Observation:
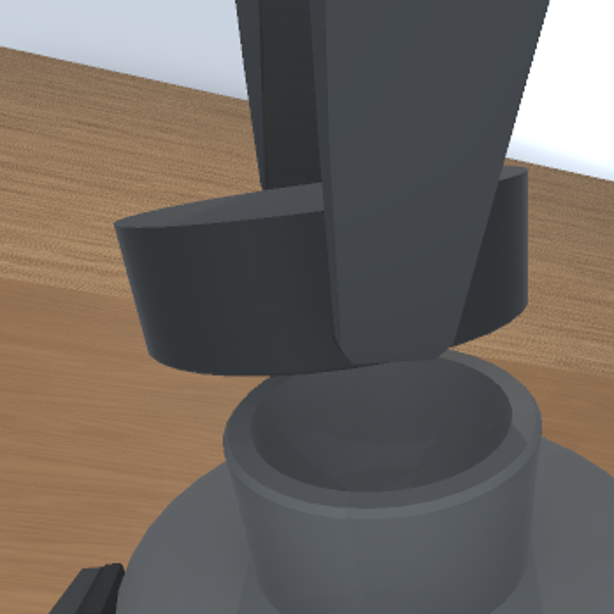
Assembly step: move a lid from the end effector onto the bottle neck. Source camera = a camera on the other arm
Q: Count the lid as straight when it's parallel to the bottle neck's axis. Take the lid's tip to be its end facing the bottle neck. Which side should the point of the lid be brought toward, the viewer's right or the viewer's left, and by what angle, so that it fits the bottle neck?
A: The viewer's left, 2°
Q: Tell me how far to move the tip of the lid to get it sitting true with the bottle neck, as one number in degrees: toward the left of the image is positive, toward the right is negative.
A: 2°
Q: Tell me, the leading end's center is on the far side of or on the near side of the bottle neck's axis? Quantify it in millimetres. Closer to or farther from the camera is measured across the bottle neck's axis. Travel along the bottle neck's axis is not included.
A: 4.6 mm to the far side
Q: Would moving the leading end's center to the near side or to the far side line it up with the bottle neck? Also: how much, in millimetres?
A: 4.6 mm to the near side
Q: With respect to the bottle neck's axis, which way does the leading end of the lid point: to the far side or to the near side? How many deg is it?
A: 11° to the near side
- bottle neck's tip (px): (379, 412)
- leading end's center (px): (336, 316)
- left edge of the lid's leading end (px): (153, 339)
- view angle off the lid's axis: 78°
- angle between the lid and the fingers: 13°
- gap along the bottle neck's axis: 9.7 mm
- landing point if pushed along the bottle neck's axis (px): (345, 395)
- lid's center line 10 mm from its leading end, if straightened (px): (326, 220)
